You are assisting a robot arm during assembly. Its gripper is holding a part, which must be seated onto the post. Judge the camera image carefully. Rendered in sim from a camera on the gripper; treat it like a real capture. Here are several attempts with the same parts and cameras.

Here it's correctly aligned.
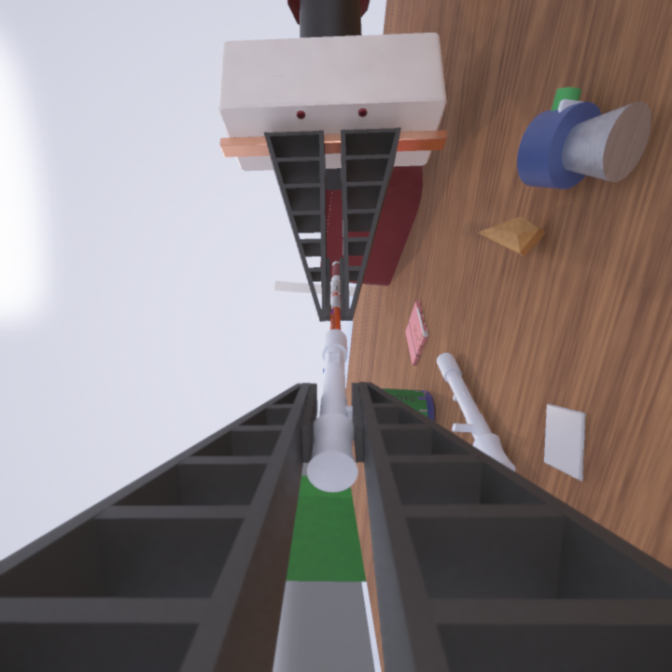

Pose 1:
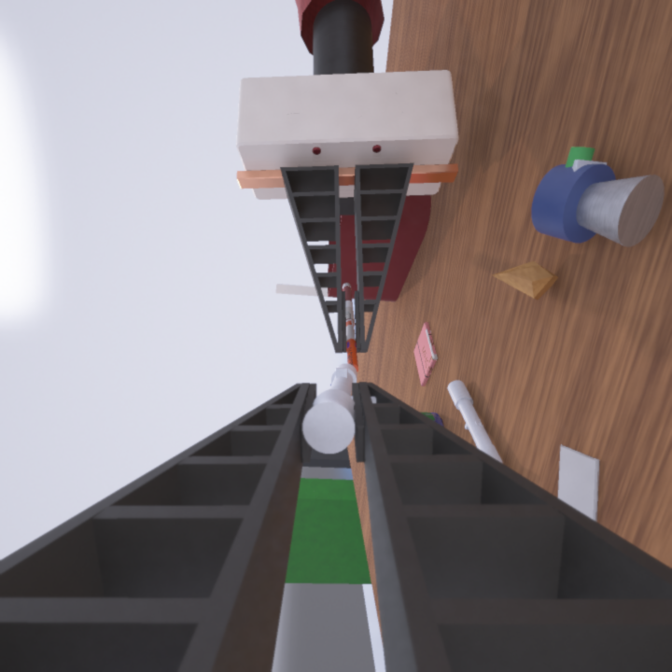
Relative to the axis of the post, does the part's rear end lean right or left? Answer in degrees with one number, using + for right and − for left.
-3
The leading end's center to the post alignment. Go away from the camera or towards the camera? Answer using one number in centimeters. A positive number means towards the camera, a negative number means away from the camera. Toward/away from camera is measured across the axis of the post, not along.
-0.29
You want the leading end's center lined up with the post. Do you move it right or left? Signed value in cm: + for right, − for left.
0.35
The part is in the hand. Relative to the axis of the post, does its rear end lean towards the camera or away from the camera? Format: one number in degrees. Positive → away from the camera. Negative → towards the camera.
-19
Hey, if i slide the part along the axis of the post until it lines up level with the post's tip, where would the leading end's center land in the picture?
[345, 364]
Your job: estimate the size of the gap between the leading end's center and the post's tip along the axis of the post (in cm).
1.06

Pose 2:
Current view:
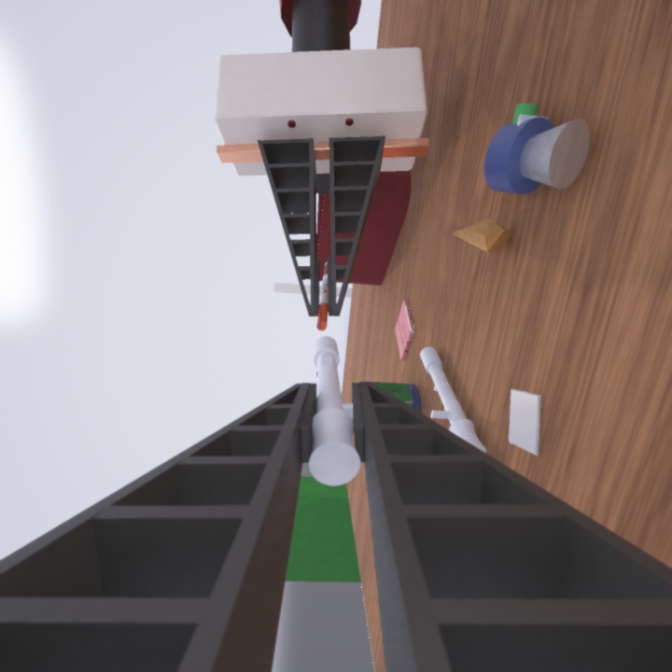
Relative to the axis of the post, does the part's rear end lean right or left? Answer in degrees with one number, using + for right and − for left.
3
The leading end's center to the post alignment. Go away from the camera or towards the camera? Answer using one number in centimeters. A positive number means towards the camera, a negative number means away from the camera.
0.08
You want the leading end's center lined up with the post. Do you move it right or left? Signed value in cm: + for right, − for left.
-0.28
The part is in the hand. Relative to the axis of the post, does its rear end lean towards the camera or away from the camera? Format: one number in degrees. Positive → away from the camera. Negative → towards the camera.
-4
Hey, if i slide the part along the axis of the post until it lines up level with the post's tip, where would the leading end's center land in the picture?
[327, 328]
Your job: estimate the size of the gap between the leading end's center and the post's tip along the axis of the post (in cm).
2.35

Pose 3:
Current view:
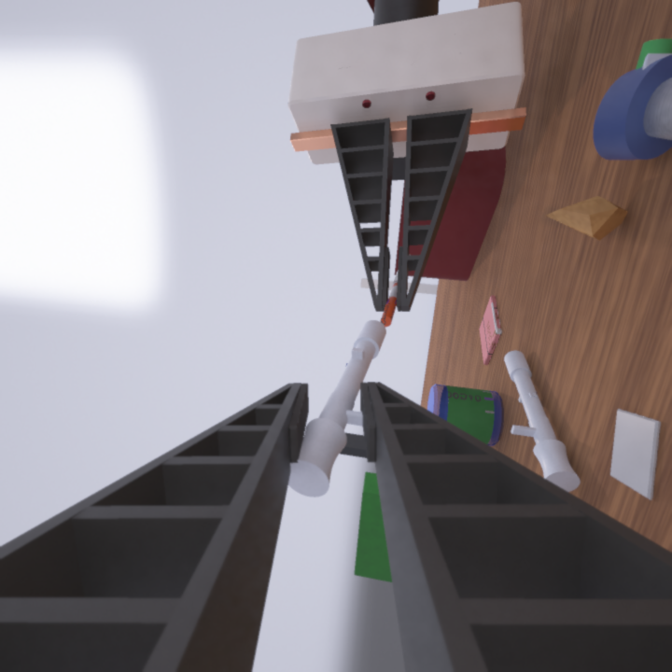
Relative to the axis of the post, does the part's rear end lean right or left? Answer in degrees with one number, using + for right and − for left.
-2
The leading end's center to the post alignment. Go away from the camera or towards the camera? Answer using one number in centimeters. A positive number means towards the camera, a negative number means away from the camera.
0.12
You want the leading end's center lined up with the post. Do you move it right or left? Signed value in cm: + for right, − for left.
0.34
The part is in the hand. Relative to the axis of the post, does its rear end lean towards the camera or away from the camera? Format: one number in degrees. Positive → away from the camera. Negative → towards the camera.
6
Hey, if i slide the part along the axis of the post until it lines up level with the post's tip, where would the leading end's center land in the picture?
[378, 321]
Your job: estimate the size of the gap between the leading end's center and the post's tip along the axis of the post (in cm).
1.16

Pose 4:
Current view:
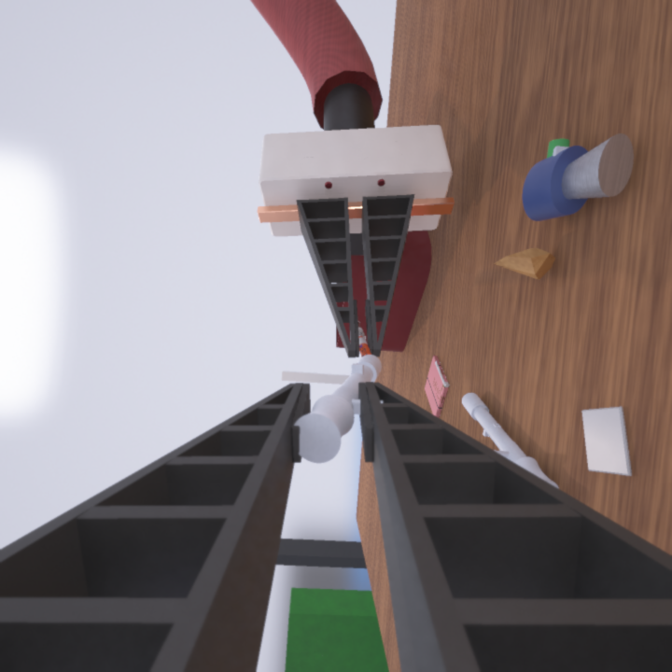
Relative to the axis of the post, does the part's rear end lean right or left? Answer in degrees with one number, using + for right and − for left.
-13
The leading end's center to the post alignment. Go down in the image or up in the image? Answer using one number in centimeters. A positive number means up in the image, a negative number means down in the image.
0.01
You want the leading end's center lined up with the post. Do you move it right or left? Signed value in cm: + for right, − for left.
-0.01
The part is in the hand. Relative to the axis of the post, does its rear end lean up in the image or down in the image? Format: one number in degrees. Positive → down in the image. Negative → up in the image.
0
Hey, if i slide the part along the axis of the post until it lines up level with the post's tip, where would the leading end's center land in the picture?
[367, 358]
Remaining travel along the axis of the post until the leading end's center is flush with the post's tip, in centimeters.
Hard to tell when looking along the axis: probably 0.50 to 2.50 cm. A side view would settle it.
